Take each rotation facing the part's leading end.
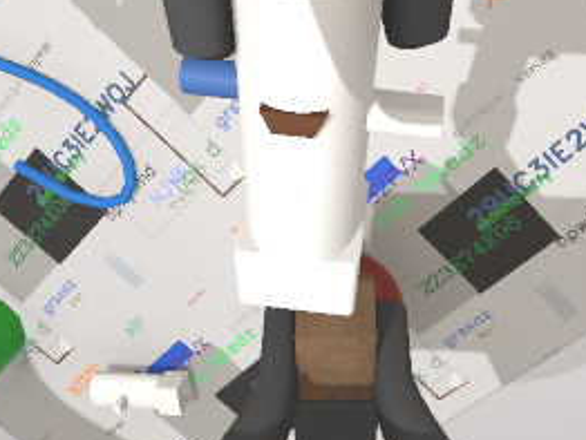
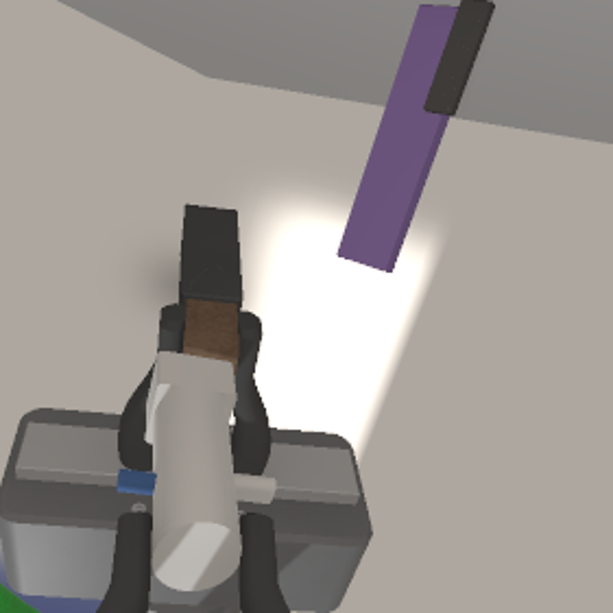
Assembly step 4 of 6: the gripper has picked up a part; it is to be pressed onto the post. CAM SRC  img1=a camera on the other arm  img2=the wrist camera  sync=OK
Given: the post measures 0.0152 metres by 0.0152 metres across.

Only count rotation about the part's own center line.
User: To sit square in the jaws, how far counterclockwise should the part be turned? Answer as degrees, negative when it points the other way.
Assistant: -12
